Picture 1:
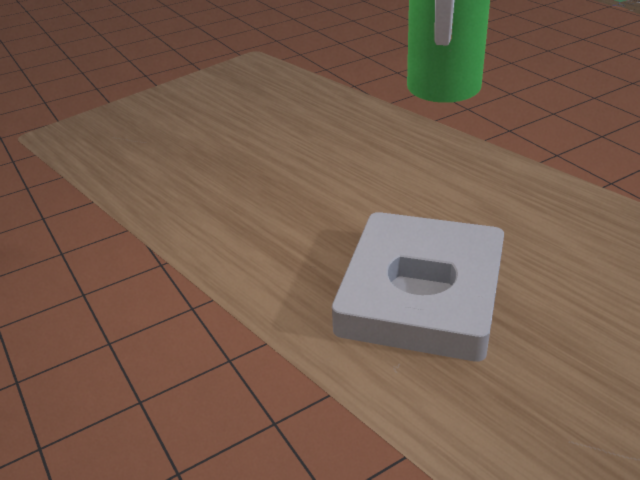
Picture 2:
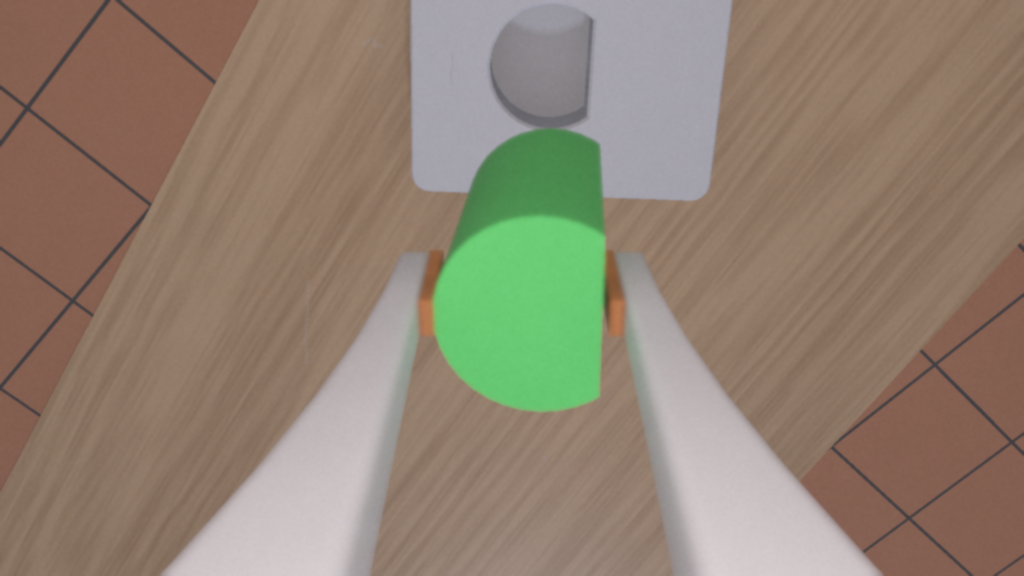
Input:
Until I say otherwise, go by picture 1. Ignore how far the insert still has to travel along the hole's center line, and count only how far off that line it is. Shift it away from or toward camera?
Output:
Away

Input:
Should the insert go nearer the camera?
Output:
No

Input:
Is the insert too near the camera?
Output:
Yes

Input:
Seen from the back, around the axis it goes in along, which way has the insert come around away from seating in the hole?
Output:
Counterclockwise

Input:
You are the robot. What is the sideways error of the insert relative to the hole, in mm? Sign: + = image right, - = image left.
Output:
+4.6 mm

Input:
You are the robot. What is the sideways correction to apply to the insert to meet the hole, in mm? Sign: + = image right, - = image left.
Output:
-4.6 mm

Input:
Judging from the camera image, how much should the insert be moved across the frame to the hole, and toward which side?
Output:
4.6 mm toward the left

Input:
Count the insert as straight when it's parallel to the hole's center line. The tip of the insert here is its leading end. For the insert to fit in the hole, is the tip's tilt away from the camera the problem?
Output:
Yes

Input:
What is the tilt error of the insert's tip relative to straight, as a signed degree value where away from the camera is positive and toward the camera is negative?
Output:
+4°

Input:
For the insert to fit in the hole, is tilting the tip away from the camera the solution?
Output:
No
